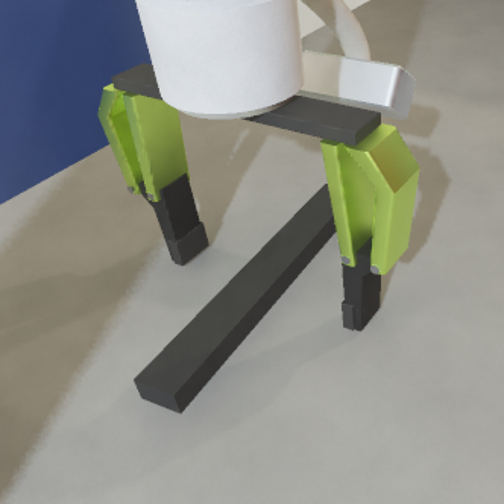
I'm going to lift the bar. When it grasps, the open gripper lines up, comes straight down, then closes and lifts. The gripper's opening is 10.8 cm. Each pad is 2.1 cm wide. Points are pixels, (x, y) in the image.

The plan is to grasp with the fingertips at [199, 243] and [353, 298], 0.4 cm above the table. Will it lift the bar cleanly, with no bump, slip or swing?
Yes
